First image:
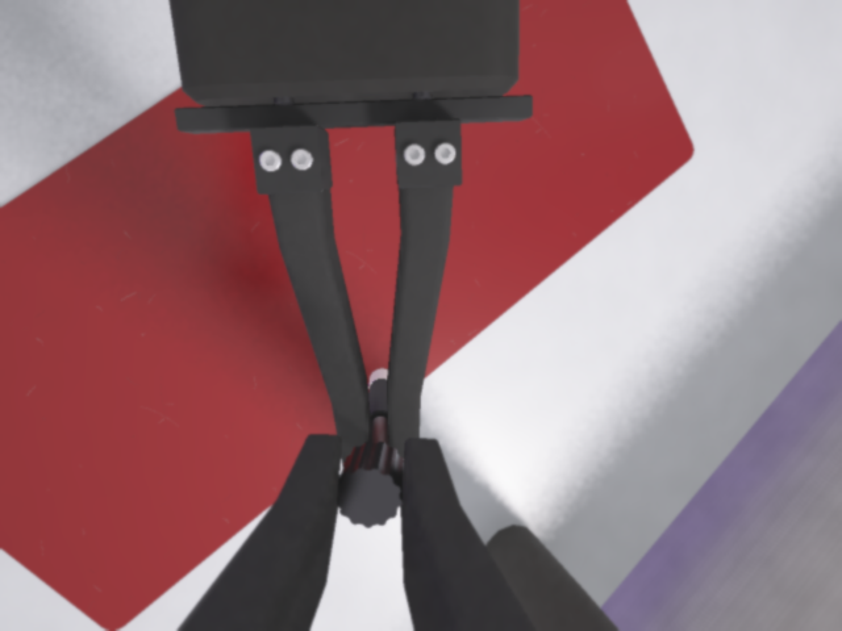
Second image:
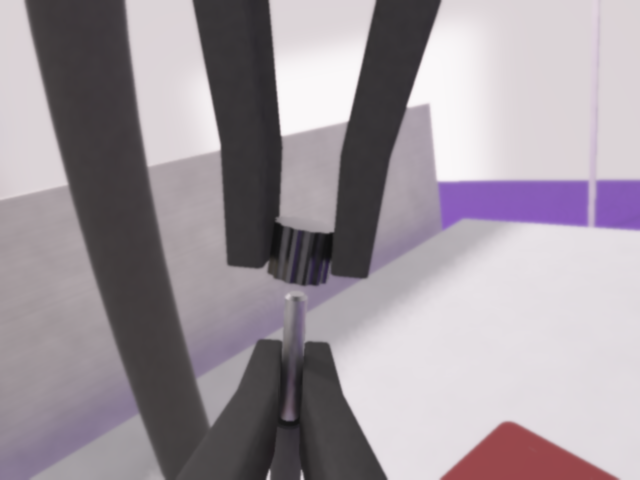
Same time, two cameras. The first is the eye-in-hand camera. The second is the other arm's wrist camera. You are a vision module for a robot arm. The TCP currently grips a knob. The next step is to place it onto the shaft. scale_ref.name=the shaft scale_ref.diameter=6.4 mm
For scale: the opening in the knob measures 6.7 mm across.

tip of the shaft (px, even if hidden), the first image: (378,486)
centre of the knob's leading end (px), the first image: (375,468)
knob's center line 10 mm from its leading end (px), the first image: (369,490)
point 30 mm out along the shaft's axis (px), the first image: (376,560)
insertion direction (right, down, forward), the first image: [-0.06, -0.23, 0.97]
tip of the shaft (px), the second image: (296,293)
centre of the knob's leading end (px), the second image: (297,274)
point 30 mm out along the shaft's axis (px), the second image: (303,187)
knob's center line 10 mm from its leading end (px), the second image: (304,236)
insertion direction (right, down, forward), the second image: [-0.07, 0.97, 0.25]
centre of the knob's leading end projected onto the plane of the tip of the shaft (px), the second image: (295,309)
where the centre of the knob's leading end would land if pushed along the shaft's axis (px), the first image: (375,450)
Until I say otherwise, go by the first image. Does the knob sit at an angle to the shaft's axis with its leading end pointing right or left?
right
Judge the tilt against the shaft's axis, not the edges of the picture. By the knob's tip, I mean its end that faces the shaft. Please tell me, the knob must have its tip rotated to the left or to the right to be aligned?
To the left.
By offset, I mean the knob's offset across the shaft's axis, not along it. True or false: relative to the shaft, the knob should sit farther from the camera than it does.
True
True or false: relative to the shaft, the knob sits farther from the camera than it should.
False
